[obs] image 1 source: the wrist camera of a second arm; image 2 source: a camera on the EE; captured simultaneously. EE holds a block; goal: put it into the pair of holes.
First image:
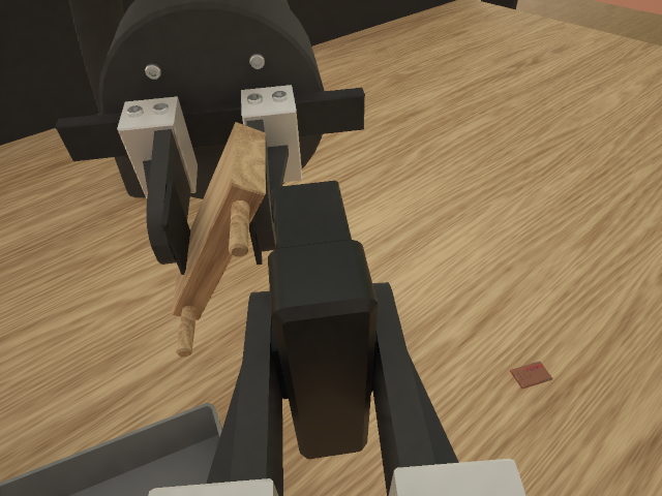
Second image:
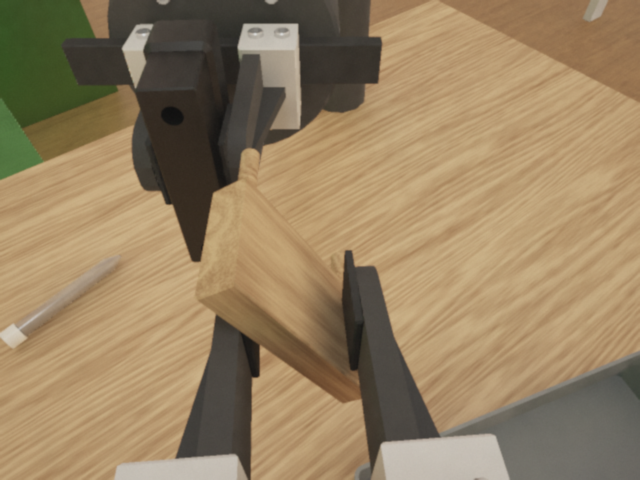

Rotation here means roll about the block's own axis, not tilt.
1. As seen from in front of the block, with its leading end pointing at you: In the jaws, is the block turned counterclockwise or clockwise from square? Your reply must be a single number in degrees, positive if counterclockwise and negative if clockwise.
-29

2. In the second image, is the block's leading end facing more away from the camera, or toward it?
away

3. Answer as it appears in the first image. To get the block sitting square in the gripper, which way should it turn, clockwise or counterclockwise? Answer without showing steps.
counterclockwise
